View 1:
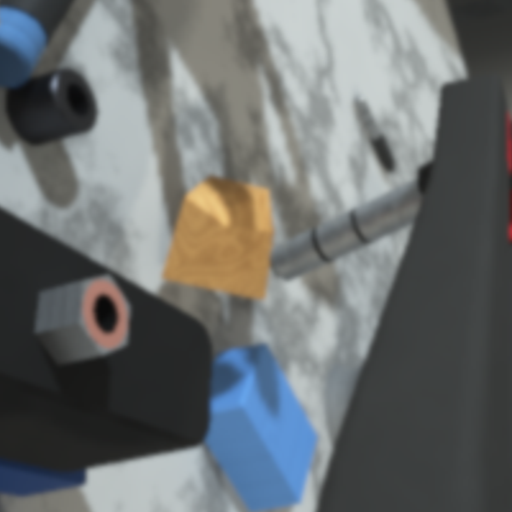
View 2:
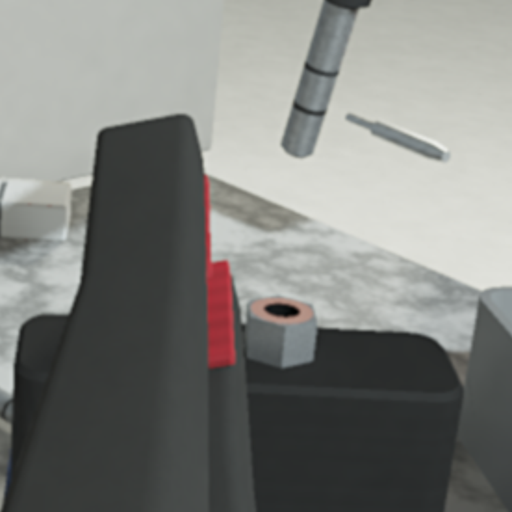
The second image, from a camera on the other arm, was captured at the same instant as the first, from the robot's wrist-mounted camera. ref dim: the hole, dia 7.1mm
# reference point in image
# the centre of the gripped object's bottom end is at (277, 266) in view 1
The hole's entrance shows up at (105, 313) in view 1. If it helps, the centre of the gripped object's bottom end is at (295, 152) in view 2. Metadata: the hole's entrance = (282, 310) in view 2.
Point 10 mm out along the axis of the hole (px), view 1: (157, 301)
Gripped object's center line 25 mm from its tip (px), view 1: (405, 205)
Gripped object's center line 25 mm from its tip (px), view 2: (335, 24)
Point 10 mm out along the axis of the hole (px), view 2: (287, 261)
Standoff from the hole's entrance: 32 mm
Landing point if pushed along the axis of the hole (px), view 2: (278, 314)
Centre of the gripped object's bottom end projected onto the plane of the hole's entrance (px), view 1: (109, 305)
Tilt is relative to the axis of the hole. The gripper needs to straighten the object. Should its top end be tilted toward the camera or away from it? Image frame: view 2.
away
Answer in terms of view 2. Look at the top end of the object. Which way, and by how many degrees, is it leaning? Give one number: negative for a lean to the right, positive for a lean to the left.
-10.1°
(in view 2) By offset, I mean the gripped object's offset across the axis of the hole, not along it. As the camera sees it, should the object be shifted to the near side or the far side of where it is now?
the far side
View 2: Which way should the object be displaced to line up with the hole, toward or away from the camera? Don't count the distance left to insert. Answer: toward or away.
away
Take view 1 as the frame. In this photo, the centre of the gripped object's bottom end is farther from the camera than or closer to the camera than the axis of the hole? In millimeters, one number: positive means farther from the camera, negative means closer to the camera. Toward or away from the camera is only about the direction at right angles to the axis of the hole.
2
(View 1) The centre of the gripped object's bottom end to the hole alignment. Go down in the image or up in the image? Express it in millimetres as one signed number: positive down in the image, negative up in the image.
1
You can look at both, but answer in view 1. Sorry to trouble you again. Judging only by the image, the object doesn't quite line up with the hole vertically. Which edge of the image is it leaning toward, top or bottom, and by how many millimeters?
Top, 1 mm
